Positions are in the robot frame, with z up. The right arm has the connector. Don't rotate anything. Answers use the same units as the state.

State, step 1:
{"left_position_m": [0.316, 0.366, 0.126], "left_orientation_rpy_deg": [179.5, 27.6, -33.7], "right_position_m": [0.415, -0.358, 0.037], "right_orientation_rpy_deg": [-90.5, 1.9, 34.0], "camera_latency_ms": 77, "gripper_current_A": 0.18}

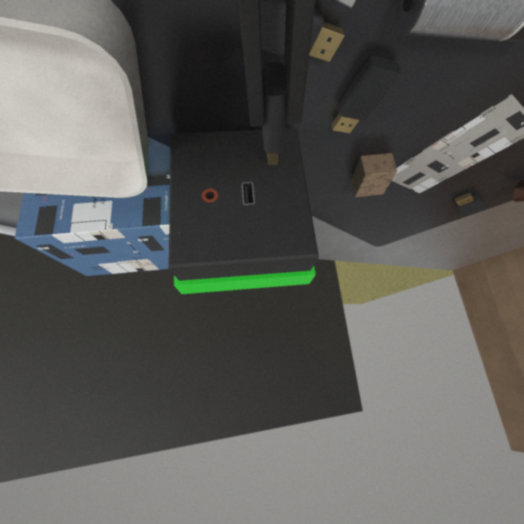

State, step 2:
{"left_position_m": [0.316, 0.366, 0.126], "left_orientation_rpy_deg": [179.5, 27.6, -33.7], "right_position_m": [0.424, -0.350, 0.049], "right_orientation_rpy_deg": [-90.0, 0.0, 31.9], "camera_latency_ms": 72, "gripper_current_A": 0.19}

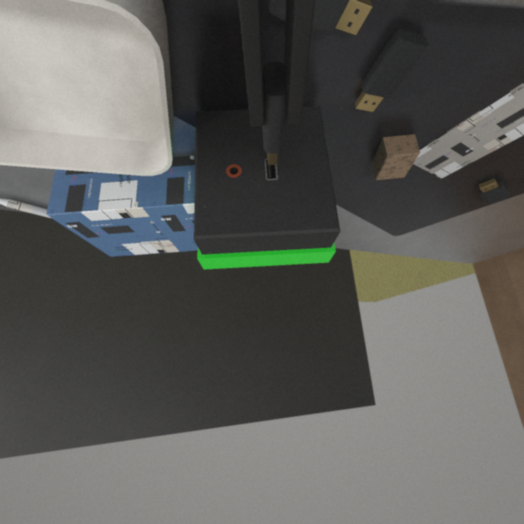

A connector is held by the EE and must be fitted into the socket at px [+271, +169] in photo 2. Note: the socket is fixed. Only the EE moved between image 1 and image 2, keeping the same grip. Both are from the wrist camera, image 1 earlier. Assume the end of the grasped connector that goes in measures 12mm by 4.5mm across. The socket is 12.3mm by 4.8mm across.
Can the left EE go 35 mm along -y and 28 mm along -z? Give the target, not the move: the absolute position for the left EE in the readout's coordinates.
[0.316, 0.331, 0.098]
